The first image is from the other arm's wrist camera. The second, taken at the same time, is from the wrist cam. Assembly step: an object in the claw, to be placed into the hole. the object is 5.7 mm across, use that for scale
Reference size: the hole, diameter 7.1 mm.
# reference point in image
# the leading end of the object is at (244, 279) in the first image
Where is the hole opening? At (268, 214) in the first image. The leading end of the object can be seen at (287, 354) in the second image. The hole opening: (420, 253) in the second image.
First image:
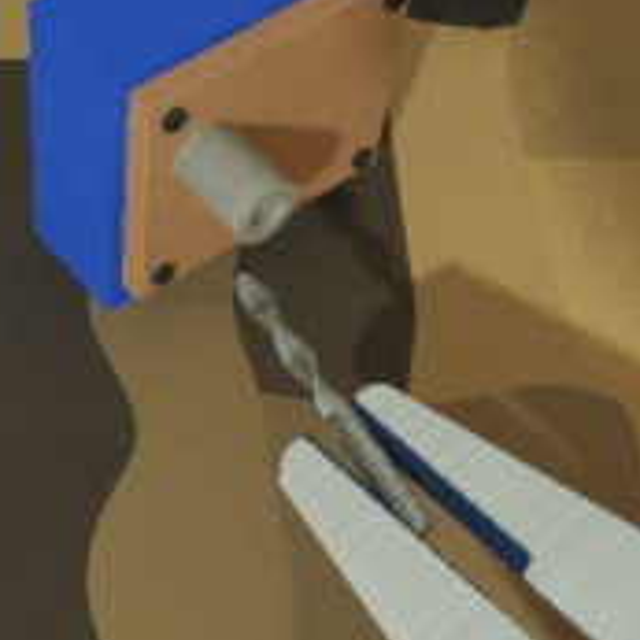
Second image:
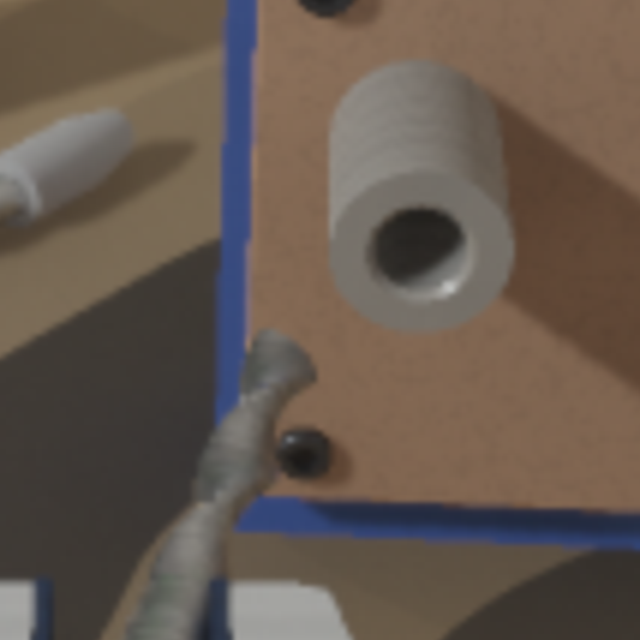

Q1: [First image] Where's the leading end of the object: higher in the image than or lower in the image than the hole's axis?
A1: Lower
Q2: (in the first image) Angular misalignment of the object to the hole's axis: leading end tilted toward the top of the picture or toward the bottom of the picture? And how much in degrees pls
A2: Up, 9 degrees
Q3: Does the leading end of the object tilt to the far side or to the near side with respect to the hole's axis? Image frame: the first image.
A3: Far side
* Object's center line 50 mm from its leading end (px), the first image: (389, 488)
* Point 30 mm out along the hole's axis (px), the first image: (378, 320)
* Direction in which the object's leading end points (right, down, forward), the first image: [-0.43, -0.73, 0.53]
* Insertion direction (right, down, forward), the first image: [-0.58, -0.66, 0.47]
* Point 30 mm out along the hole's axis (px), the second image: (432, 474)
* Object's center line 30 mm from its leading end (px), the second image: (194, 579)
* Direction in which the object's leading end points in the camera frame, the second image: [0.26, -0.53, 0.81]
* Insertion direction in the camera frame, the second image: [0.07, -0.56, 0.83]
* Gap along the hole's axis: 5.8 mm
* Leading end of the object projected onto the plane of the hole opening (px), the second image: (288, 315)
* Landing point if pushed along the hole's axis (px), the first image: (224, 259)
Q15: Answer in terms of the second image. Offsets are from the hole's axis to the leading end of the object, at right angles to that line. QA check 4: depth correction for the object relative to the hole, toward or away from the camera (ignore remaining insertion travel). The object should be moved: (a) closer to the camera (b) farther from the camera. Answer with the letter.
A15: a
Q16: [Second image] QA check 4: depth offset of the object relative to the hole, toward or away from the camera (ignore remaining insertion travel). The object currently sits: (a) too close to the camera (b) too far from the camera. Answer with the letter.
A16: b
